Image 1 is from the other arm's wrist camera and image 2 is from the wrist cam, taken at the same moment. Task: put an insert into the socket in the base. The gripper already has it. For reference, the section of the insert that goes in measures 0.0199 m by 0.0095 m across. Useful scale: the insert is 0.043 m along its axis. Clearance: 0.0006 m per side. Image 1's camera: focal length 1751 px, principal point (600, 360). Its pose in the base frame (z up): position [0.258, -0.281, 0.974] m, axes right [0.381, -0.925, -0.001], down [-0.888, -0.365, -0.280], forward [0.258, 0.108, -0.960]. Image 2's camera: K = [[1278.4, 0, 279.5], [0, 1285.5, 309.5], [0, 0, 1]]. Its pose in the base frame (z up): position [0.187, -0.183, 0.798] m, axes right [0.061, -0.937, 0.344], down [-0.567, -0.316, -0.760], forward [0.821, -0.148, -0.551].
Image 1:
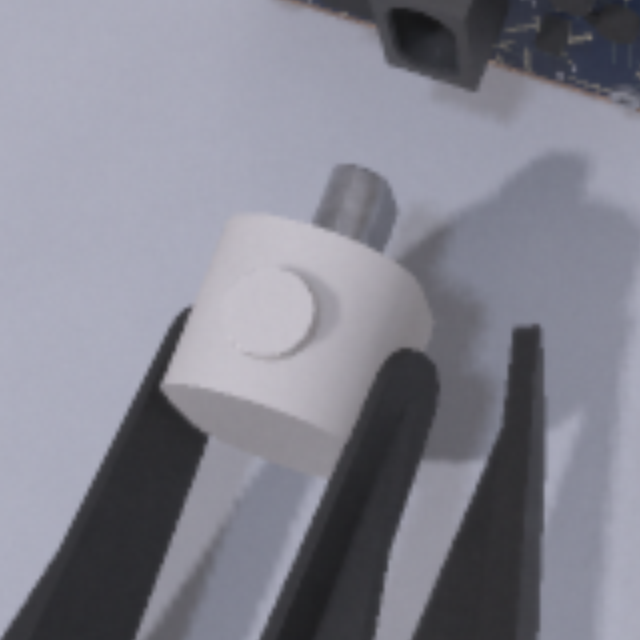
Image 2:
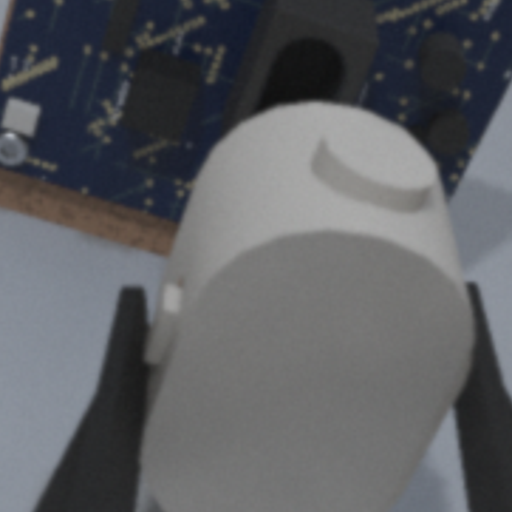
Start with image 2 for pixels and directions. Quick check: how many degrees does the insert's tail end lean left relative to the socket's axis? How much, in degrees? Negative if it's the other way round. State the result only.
-1

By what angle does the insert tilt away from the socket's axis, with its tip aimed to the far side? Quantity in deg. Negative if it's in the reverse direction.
-1

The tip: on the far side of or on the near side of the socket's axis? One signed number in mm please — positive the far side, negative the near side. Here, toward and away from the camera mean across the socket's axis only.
2

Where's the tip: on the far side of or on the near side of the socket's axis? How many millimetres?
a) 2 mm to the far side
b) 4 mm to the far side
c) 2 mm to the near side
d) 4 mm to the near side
a

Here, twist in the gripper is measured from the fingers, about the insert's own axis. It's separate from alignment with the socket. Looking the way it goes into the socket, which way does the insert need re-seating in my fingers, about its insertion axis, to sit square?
Counterclockwise

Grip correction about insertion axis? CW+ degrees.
-20°

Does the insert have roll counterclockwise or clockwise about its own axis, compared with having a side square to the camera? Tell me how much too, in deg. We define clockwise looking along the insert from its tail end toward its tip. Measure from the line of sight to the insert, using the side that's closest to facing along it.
clockwise, 22°
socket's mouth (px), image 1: (423, 43)
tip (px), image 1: (367, 188)
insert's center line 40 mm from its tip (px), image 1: (280, 419)
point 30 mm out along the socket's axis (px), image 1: (357, 205)
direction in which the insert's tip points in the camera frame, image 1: [0.30, -0.92, 0.27]
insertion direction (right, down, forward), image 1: [0.32, -0.91, 0.26]
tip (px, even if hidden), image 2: (291, 202)
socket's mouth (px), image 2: (296, 103)
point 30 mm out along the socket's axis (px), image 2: (297, 205)
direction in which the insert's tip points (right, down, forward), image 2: [-0.02, -0.59, 0.81]
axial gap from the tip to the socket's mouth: 26 mm
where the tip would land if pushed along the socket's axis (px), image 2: (291, 114)
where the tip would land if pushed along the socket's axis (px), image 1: (424, 48)
